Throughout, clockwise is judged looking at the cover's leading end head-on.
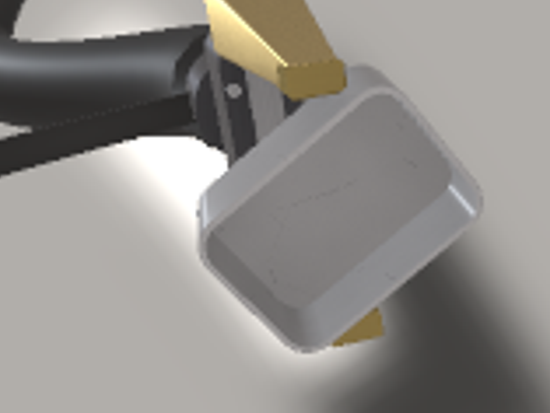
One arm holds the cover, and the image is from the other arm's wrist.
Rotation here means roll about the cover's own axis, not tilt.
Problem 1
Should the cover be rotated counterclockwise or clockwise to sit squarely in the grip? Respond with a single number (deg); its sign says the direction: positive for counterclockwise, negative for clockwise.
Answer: -32

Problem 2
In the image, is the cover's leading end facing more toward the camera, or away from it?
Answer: toward
